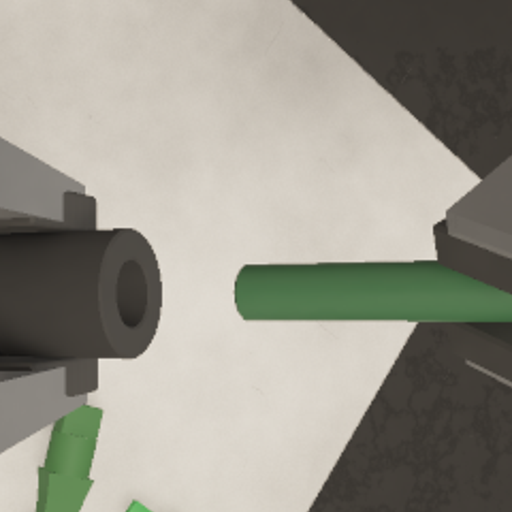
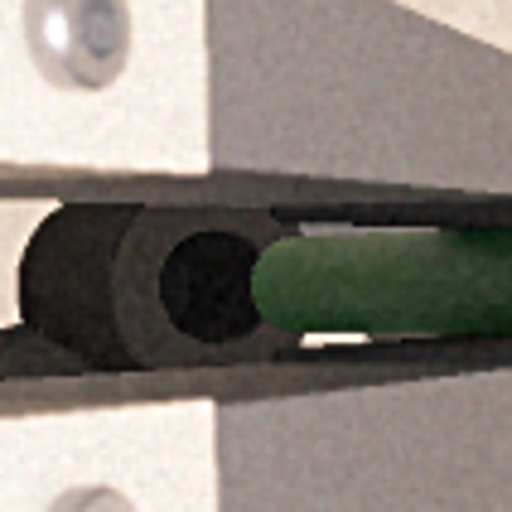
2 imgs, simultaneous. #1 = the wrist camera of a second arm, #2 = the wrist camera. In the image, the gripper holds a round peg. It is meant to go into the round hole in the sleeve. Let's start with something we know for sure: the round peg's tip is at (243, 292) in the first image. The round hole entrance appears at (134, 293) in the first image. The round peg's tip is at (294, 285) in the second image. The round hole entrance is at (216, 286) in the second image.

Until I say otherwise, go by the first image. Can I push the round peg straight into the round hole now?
Yes. It's lined up and straight, so slide it straight in.
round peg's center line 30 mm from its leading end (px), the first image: (480, 290)
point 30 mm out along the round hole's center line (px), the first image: (346, 291)
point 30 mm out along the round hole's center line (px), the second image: (371, 283)
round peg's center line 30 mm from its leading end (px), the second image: (474, 281)
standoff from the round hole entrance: 0.016 m
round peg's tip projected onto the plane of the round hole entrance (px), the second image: (216, 286)
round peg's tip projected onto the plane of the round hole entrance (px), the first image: (134, 293)
